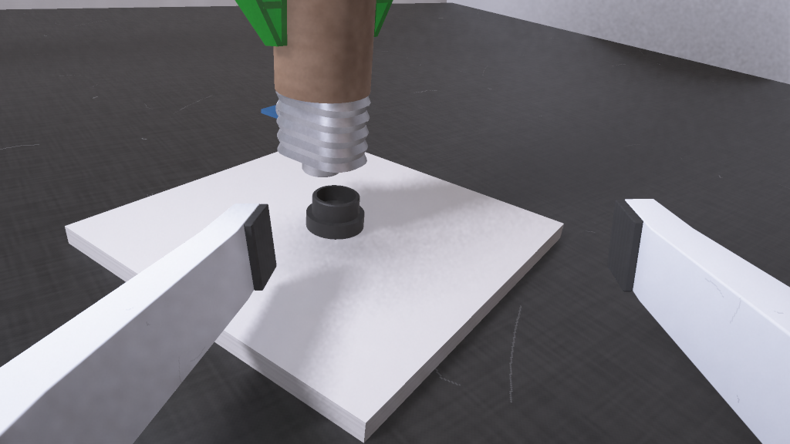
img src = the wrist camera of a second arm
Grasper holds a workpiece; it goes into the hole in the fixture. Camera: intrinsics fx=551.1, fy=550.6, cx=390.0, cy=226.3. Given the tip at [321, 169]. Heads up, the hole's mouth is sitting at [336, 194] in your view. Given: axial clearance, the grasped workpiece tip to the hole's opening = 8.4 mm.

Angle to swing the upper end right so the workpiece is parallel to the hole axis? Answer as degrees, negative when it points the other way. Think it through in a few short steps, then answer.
Tip at [321, 169]
50 mm back along its center line: [324, 14]
If it were straight, that would be at [325, 14]
The difference has a component of 1.6 px left
At about 3.41 px/mm, that's 1.6 / 3.41 = 0.5 mm
Its upper end leans asin(0.5 / 50) = 1° that way, so its tip points right
=> 1
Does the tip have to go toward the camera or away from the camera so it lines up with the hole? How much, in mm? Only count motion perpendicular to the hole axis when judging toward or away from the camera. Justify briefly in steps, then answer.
Tip at [321, 169], hole at [336, 194]
Gap along the axis ≈ 8.4 mm
Pushed straight in, it lands at [321, 191]
Its miss has a component of 2.7 px away from the camera
Scale that way ≈ 1.28 px/mm
Offset = 2.7 / 1.28 = 2.1 mm
=> toward, 2.1 mm
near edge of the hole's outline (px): [336, 203]
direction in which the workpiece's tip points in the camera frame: [-0.08, 0.86, 0.50]
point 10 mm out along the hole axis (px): [337, 168]
